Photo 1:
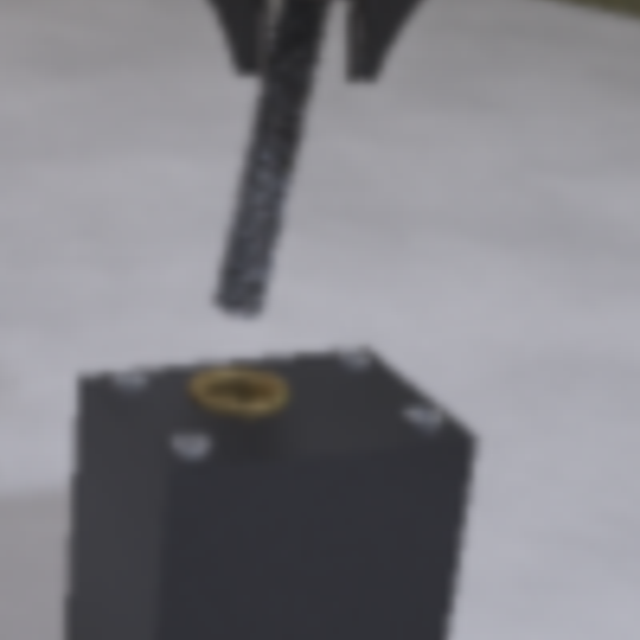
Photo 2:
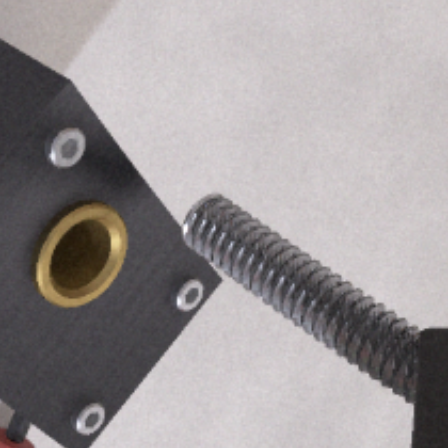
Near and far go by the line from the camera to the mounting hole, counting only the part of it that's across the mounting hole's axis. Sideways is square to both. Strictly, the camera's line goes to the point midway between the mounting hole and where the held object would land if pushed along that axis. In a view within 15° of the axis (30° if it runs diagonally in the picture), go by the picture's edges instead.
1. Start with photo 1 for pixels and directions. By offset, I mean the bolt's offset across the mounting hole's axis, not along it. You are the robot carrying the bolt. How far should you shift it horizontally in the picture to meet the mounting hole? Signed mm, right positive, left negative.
+1 mm
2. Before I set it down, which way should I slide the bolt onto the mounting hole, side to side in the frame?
Right
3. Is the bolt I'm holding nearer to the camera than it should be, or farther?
It's farther than it should be.
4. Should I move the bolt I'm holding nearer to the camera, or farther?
I should move it nearer.
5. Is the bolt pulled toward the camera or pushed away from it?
pushed
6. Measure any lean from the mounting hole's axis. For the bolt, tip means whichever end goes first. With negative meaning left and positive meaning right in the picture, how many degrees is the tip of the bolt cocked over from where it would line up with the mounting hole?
-7°
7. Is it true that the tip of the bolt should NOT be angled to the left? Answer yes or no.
yes
